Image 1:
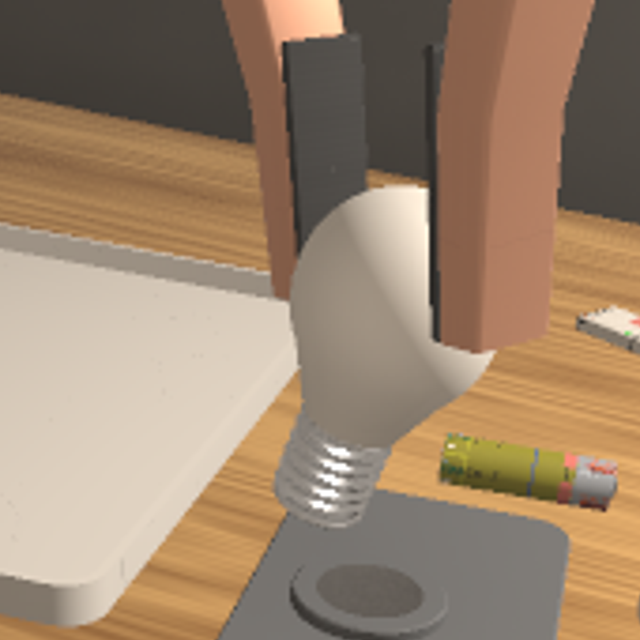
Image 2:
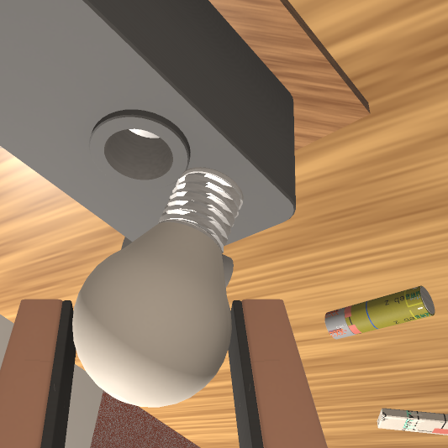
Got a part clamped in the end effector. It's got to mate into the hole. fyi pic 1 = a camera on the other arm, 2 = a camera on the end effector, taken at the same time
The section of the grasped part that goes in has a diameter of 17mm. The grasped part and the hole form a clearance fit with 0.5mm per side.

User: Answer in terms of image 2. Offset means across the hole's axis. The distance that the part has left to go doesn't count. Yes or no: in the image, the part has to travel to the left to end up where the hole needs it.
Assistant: Yes
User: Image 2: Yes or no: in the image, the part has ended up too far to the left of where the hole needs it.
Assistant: No
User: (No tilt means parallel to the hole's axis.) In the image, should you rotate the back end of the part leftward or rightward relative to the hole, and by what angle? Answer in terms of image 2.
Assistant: Rightward, 13°
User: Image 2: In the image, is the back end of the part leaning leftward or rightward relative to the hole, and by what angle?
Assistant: Leftward, 13°
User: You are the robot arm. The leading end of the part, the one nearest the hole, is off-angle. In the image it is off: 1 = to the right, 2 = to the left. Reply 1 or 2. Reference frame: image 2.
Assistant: 1
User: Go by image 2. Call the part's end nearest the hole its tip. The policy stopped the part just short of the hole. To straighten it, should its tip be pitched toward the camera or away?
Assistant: Its tip should be pitched away from the camera.
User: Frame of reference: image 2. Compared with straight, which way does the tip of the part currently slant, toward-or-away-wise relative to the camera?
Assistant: Toward the camera
